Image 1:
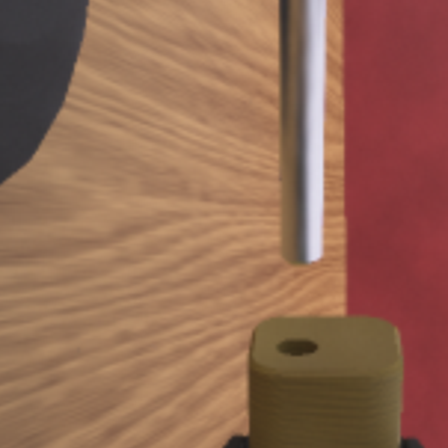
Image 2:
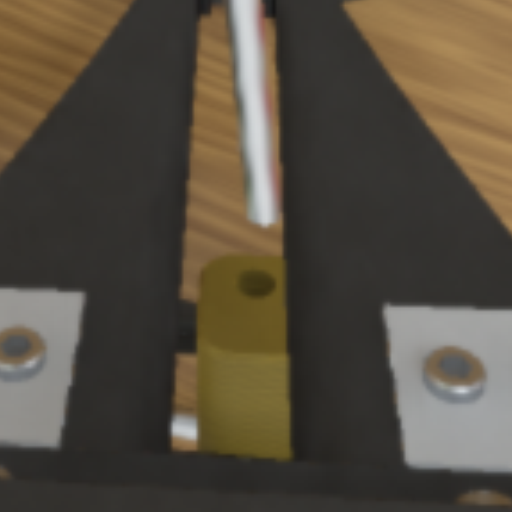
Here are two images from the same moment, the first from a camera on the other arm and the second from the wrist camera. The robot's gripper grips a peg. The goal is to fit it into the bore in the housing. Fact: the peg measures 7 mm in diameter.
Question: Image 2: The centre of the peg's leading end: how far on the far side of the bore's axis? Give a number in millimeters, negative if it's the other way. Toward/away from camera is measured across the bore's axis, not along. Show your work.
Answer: Image 2: tip at [266, 215], bore at [255, 283]
Image 1: tip at [301, 259], bore at [297, 347]
Let g be the gap along the axis, d the offset away from image 2's camera, and s the offset to the right in image 2
s ≈ 1.6 mm
In image 2 it looks 11.2 mm out along the axis: 0.76 g + 0.65 d = 11.2
In image 1 it looks 0.6 mm across the axis (right is positive): -1.0 d + 0.06 s = 0.6
Solving: g = 15.2 mm, d = -0.5 mm
Final answer: -0.5
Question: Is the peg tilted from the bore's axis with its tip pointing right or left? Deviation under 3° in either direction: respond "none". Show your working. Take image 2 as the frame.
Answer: Tip at [266, 215]
30 mm back along its center line: [251, 66]
If it were straight, that would be at [270, 66]
The difference has a component of 18.7 px left
At about 6.13 px/mm, that's 18.7 / 6.13 = 3.1 mm
Its back end leans asin(3.1 / 30) = 6° that way, so its tip points right
Final answer: Right
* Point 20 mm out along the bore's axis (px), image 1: [297, 234]
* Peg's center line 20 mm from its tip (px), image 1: [301, 142]
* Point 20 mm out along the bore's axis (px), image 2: [257, 190]
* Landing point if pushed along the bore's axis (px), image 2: [264, 285]
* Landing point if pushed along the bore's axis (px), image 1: [300, 343]
